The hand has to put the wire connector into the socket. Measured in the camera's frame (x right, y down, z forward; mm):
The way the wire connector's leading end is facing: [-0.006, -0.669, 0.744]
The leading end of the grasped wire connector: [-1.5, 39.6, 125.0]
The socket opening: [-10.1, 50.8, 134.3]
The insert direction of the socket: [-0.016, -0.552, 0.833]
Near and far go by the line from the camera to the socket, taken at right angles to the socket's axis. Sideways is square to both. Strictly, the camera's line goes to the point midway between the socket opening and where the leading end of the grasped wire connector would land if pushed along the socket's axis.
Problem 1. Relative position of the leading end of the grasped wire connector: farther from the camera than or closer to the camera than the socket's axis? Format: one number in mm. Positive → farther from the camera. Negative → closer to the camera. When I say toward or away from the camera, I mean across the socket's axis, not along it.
-14.8
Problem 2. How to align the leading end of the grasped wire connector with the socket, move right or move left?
Left
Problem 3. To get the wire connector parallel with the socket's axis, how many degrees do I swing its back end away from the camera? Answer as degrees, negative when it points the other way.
-8
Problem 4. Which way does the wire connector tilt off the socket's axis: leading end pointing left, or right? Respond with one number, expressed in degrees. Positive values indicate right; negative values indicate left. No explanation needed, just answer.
0
